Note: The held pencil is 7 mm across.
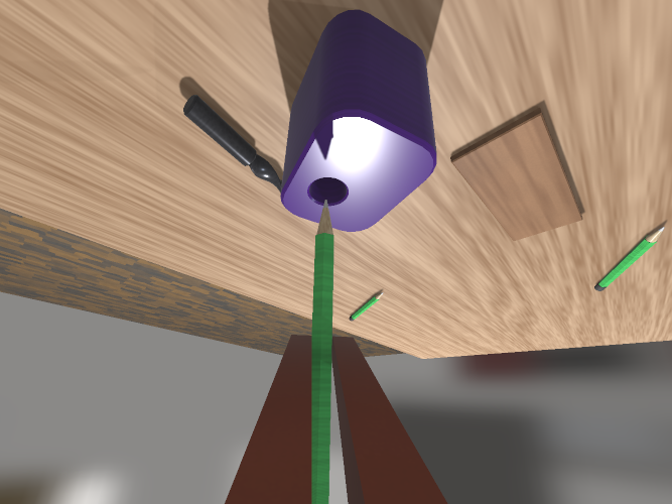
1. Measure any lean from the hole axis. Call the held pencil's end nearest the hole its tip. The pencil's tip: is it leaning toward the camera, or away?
toward
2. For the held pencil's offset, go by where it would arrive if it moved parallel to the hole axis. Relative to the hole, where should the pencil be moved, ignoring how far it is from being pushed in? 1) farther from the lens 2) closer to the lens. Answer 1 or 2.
1
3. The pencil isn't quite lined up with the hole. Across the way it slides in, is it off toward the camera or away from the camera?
toward
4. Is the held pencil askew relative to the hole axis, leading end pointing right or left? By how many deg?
Left, 1.3°
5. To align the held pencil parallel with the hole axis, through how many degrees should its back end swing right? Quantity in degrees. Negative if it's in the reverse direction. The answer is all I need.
-1.3
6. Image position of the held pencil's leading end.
(326, 200)
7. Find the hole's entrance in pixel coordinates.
(327, 192)
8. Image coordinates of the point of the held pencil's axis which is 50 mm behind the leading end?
(321, 345)
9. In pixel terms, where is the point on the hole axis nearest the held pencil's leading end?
(326, 214)
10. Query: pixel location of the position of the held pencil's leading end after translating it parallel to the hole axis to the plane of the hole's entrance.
(327, 177)
